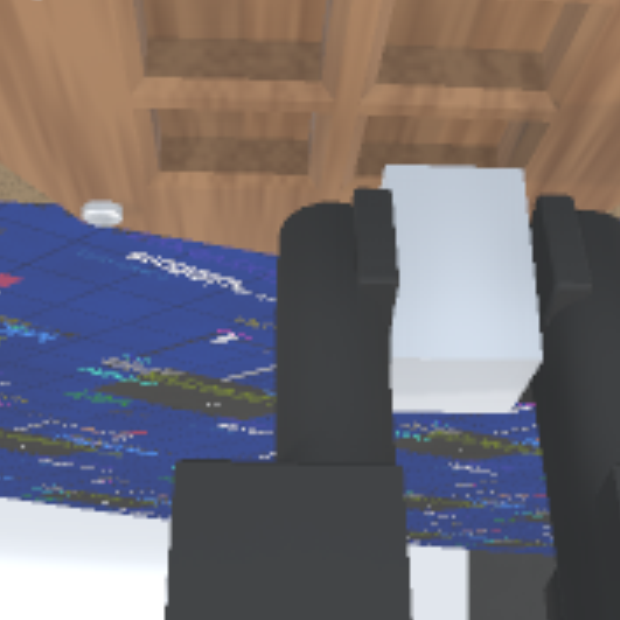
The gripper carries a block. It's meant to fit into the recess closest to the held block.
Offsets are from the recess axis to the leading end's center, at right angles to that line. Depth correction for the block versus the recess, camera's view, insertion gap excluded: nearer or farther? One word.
farther
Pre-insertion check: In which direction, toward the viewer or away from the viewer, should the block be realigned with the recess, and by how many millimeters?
Away from the viewer, 2.3 mm
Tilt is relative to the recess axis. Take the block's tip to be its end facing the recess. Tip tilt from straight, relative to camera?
8.5° away from the camera.
